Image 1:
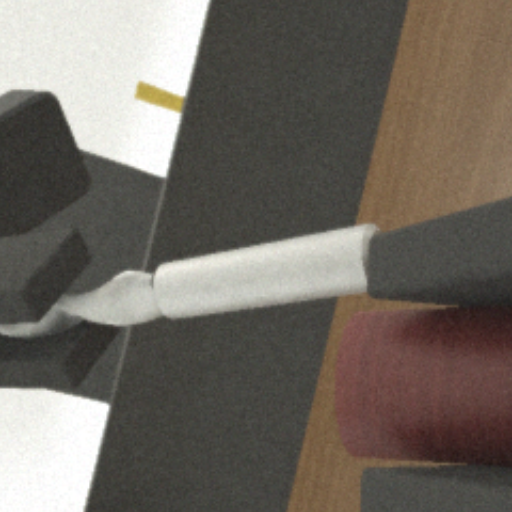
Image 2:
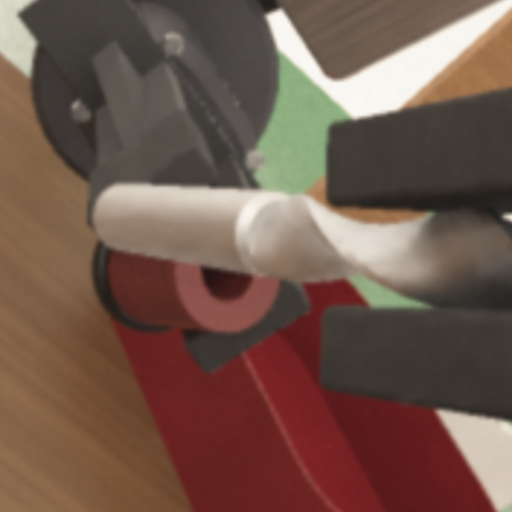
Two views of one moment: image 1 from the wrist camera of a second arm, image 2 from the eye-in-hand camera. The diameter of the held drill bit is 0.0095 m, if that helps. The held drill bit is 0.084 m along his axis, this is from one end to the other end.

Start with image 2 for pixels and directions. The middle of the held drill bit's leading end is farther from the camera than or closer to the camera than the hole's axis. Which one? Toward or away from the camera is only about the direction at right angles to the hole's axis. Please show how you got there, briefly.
Image 2: leading end at x=120, y=216, hole at x=229, y=269
Image 1: leading end at x=380, y=256, hole at x=360, y=385
Let g be the gap along the axis, d the offset away from image 2's camera, and s the offset downward in image 2
s ≈ -8.4 mm
In image 2 it looks -15.6 mm out along the axis: 0.55 g + 0.83 d + 0.04 s = -15.6
In image 1 it looks -2.4 mm out along the axis: 0.95 g + 0.25 d - 0.19 s = -2.4
Solving: g = 0.8 mm, d = -18.9 mm
Answer: closer
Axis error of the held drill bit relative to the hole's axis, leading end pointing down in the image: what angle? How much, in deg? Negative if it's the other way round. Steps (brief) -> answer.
Leading end at x=120, y=216
50 mm back along its center line: x=348, y=243
If it were straight, that would be at x=352, y=195
The difference has a component of 48.0 px down in the image
At about 10.08 px/mm, that's 48.0 / 10.08 = 4.8 mm
Its back end leans asin(4.8 / 50) = 6° that way, so its leading end points up in the image
Answer: -6
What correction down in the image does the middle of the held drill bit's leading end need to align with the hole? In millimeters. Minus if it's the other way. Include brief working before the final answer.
Leading end at x=120, y=216, hole at x=229, y=269
Gap along the axis ≈ 0.7 mm
Pushed straight in, it lands at x=117, y=217
Its miss has a component of 56.8 px up in the image
Scale that way ≈ 6.73 px/mm
Offset = 56.8 / 6.73 = 8.4 mm
Answer: 8.4
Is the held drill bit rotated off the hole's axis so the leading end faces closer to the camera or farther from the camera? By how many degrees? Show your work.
Leading end at x=120, y=216
50 mm back along its center line: x=348, y=243
If it were straight, that would be at x=352, y=195
The difference has a component of 4.0 px closer to the camera
At about 7.99 px/mm, that's 4.0 / 7.99 = 0.5 mm
Its back end leans asin(0.5 / 50) = 1° that way, so its leading end points farther from the camera
Answer: 1° farther
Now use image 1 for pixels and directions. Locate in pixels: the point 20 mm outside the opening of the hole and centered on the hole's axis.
x=226, y=383
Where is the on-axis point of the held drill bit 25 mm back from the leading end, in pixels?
x=230, y=281
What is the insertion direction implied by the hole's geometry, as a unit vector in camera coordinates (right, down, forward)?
[0.84, 0.04, -0.54]
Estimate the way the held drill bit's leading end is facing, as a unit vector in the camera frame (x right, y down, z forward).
[0.80, -0.03, -0.59]
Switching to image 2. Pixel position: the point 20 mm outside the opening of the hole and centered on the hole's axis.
x=312, y=270
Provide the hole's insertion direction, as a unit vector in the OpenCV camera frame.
[-0.41, -0.03, 0.91]
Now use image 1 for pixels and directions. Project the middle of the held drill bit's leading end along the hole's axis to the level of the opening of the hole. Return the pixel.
x=385, y=255
